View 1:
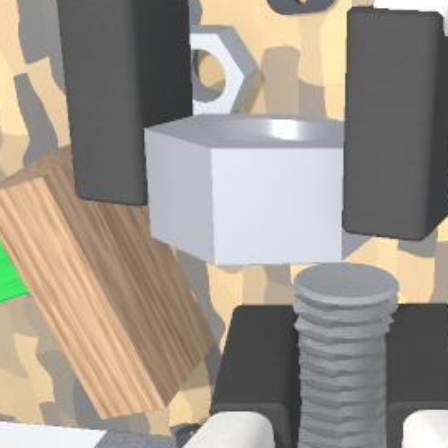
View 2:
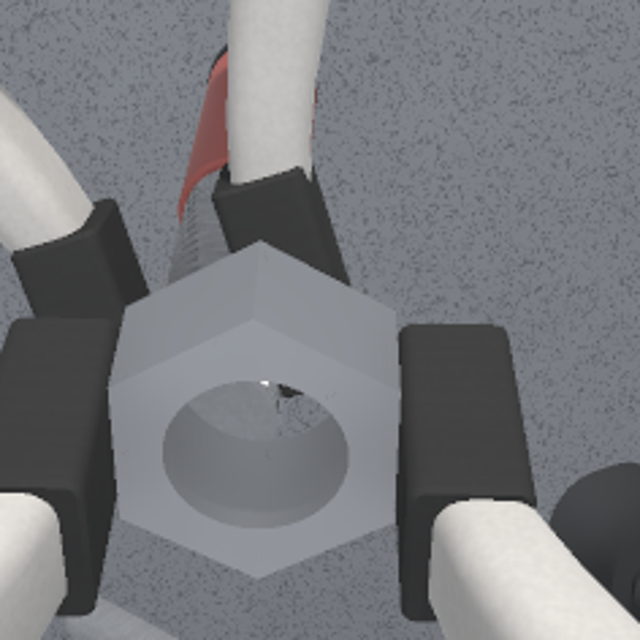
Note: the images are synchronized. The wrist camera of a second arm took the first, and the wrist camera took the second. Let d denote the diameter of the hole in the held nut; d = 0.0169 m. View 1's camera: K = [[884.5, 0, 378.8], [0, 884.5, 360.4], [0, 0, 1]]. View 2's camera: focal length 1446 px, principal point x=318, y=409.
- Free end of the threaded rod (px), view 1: x=346, y=279
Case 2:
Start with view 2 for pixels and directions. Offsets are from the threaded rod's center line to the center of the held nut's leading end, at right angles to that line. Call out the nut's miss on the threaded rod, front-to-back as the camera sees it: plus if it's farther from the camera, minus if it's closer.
-13.5 mm
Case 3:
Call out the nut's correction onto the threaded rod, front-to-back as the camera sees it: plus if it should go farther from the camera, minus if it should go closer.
+13.5 mm
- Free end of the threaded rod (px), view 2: x=207, y=422
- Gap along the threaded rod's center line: 9.2 mm
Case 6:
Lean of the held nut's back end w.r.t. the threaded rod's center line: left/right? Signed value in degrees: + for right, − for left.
+1
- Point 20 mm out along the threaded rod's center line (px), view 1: x=351, y=140
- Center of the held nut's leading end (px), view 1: x=268, y=235
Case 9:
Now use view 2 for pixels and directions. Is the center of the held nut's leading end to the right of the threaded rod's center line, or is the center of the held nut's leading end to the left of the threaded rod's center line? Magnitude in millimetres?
4.8 mm right
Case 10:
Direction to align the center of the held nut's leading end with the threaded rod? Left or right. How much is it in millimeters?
4.8 mm left
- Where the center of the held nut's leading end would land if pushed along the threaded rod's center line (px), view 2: x=267, y=323
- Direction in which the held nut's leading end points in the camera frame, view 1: [-0.04, 0.92, 0.40]
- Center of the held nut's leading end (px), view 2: x=262, y=371
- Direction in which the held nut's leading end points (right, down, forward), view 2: [0.01, -0.59, 0.81]
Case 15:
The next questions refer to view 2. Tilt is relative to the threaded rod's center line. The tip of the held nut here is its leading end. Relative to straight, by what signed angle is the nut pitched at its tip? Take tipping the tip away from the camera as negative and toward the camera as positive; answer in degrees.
+2°
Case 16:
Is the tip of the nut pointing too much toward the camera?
Yes
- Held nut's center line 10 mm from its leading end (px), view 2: x=257, y=433
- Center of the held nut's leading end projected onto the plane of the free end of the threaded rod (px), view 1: x=268, y=301
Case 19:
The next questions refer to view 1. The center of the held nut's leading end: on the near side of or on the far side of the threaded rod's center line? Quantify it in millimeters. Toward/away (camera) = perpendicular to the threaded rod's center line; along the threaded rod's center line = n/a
9.3 mm to the near side
